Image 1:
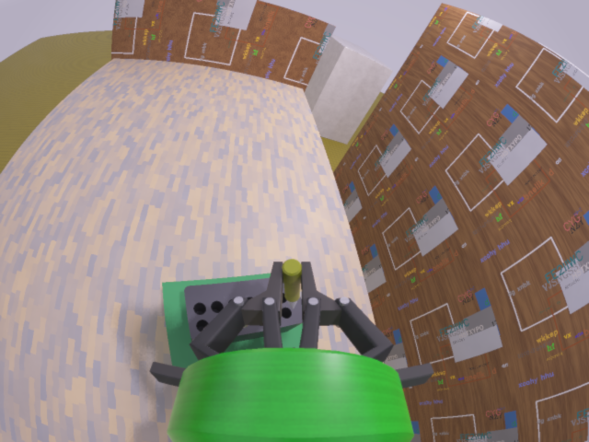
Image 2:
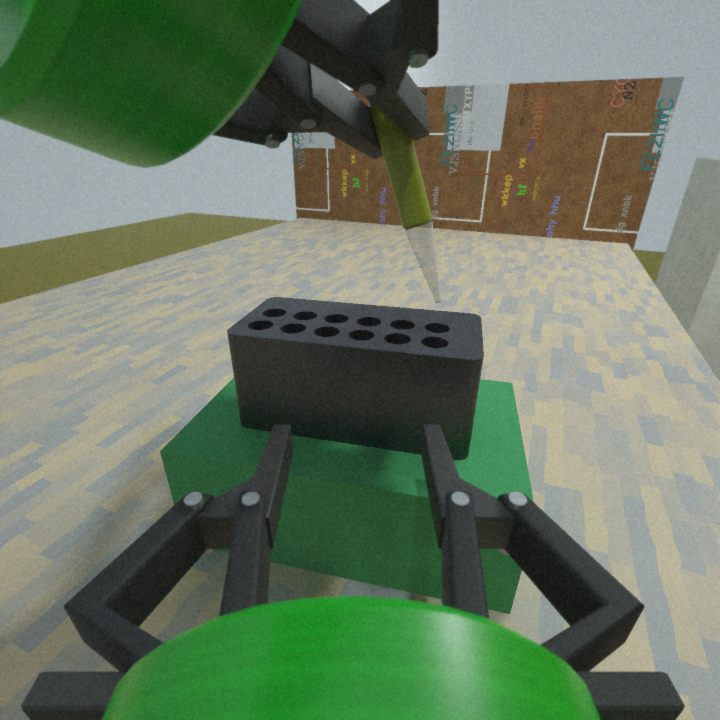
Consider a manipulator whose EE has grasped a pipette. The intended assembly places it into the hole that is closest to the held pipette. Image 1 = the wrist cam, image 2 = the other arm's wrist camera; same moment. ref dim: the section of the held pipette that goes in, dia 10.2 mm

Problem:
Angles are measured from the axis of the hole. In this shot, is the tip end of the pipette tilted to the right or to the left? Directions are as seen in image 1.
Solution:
It's tilted to the right.
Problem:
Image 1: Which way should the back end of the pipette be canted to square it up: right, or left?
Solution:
It should be canted right.
